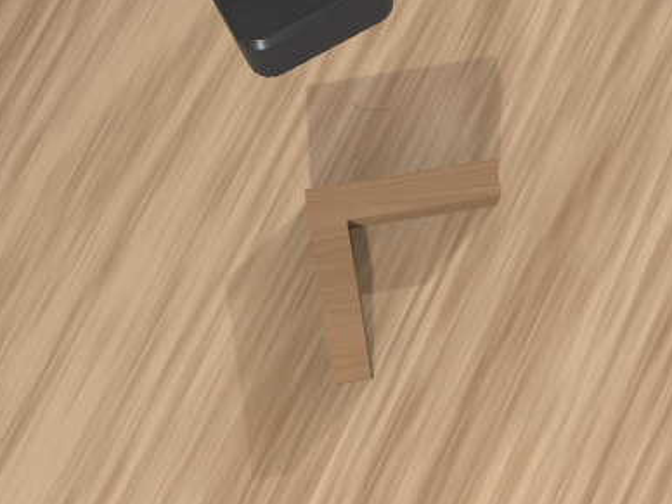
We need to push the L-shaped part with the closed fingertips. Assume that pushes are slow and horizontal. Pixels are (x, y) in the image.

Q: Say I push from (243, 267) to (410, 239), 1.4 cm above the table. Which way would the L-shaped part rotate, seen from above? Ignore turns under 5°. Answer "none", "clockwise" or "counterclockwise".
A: none
